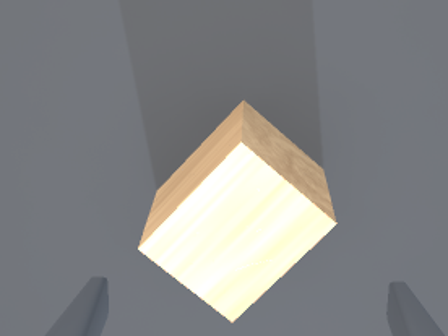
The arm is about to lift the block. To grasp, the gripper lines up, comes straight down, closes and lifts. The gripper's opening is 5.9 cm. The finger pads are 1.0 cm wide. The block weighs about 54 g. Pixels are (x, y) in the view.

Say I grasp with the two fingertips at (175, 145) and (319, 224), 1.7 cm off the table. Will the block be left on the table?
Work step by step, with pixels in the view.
Way in: clear.
The fingers overlap it by 2.7 cm from their tips.
Width at the pads: 4.2 cm
Once gripped, the pads press on it about 10° from head-on.
Weight: about 54 g
Center of mass: (238, 206), 0.7 cm horizontally from the middle of where it's gripped
The pads can hold that.
Answer: No
